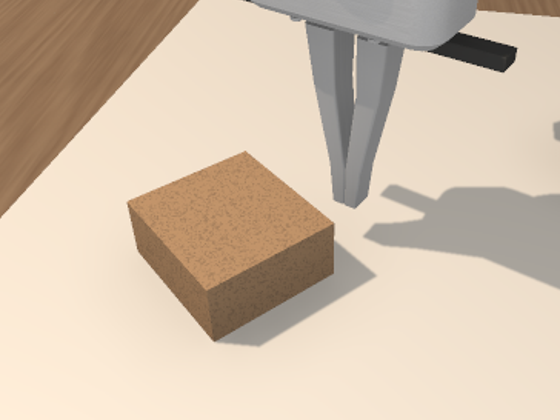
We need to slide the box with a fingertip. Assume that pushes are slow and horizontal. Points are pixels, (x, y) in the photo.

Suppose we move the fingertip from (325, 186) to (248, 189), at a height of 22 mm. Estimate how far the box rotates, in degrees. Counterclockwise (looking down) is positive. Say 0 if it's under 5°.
22
